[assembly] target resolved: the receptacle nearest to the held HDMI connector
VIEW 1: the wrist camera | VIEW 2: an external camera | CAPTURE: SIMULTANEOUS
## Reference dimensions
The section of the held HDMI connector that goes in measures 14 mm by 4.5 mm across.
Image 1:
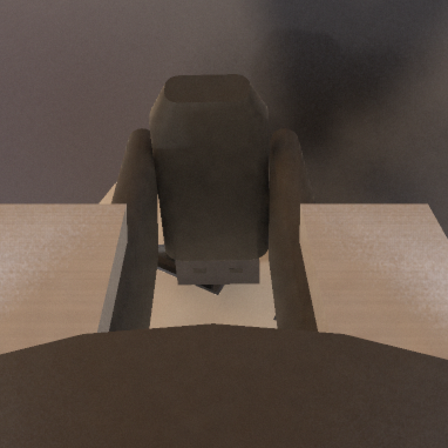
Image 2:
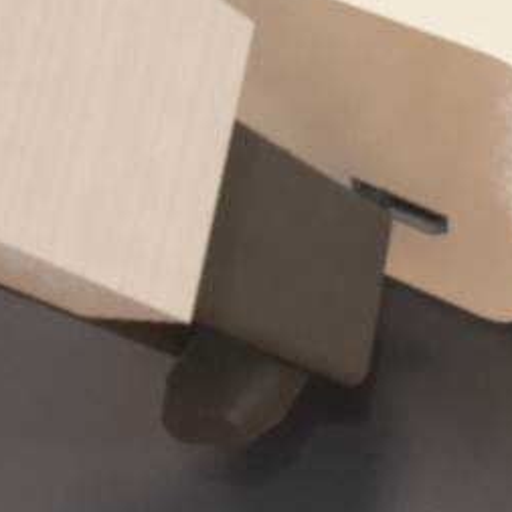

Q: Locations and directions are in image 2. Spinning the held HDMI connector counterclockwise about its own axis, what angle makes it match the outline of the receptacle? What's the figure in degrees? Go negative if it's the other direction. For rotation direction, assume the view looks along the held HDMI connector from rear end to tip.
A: -24
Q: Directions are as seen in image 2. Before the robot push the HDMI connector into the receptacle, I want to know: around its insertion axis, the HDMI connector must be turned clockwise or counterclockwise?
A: Clockwise
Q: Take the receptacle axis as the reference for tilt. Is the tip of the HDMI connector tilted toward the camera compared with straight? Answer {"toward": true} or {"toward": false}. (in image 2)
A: {"toward": false}
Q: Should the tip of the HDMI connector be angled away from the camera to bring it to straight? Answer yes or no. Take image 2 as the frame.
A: no
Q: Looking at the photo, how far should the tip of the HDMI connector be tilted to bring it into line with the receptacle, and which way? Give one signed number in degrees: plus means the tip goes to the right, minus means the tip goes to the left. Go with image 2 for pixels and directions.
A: 2°
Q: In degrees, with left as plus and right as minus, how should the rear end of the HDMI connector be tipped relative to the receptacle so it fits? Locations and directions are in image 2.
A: +2°
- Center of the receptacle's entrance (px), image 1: x=184, y=266
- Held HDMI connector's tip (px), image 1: x=218, y=274
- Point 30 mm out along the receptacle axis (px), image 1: x=206, y=138
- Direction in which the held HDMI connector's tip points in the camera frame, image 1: [0.04, 0.63, 0.78]
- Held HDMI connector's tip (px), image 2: x=350, y=201
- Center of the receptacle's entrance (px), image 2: x=399, y=208
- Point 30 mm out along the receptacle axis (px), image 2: x=293, y=368
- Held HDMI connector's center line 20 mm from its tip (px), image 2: x=291, y=292
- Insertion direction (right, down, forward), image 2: [0.52, -0.68, 0.51]
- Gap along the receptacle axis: 2.6 mm
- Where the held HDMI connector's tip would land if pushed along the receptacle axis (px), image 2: x=359, y=188
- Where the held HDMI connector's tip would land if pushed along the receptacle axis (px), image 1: x=216, y=284
